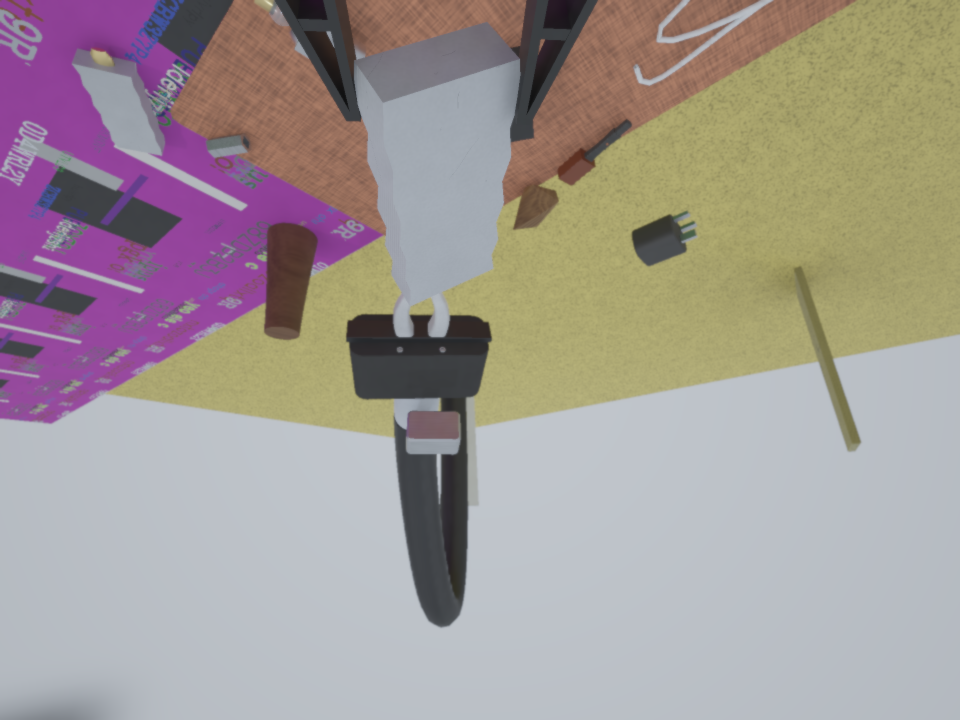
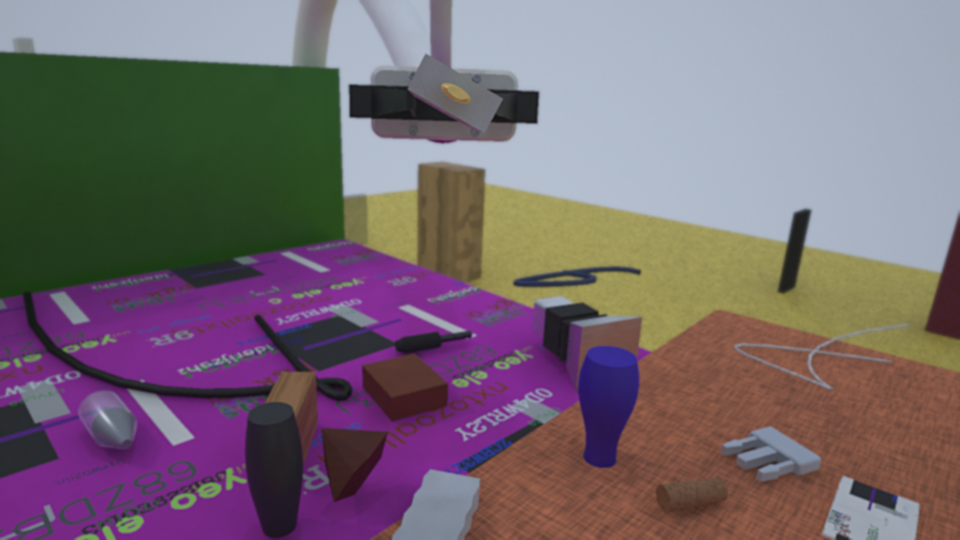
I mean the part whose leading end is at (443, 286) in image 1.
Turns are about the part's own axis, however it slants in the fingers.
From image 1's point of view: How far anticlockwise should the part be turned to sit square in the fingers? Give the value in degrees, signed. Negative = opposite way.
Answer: -27
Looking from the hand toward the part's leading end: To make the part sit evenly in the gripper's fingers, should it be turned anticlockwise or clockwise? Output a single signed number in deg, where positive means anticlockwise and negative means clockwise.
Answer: -27
